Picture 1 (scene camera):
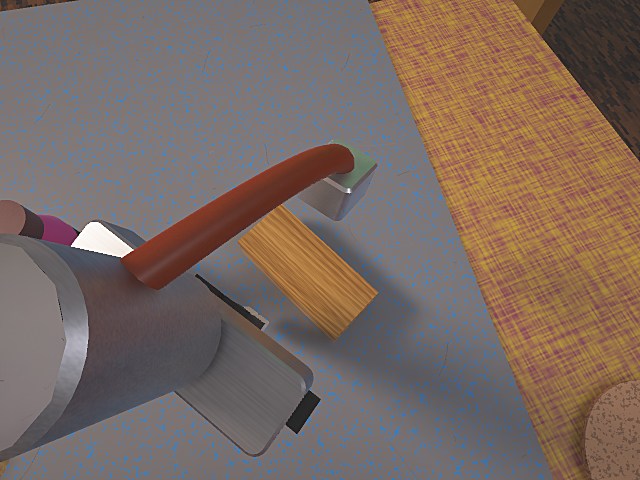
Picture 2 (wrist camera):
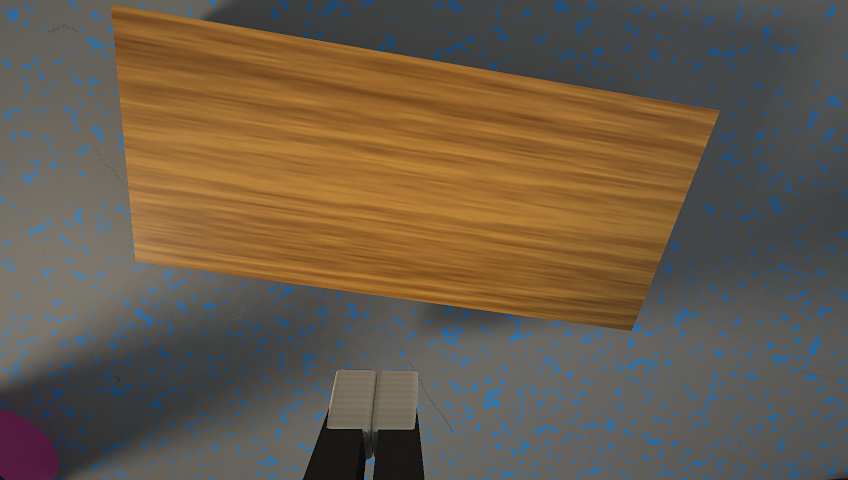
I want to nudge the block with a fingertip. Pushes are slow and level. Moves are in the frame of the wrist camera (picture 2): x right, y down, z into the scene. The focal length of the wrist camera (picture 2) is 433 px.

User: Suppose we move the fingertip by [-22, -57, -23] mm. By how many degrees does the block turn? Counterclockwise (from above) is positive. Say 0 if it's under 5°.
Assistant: -33
